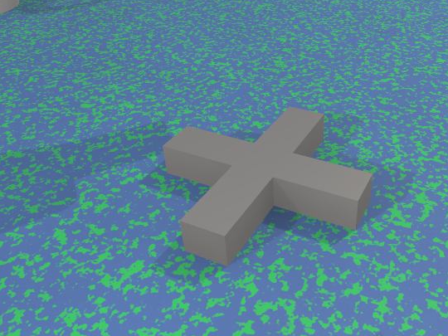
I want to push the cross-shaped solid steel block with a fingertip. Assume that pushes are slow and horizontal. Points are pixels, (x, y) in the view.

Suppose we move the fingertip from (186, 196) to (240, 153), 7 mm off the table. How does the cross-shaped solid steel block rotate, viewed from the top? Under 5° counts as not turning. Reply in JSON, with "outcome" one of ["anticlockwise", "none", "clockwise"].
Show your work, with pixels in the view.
In the view, it goes mostly right.
The center of mass is at (263, 173).
The push's line passes above the center of mass.
Pushing right, above the center of mass, turns it clockwise.
Answer: {"outcome": "clockwise"}
